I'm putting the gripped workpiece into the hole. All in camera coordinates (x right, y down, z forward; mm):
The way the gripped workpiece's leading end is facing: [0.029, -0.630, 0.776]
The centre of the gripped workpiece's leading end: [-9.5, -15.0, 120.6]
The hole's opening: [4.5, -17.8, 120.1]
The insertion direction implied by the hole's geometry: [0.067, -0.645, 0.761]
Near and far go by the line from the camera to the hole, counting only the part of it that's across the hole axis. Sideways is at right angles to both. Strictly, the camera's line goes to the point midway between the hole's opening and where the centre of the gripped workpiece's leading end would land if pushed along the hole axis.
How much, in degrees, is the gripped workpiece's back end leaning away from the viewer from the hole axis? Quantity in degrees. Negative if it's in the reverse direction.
-2
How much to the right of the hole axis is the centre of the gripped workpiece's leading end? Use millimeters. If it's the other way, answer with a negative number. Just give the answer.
-13
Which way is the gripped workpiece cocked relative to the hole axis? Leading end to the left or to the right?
Left
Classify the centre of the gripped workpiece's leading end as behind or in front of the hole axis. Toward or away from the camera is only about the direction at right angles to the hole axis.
Behind
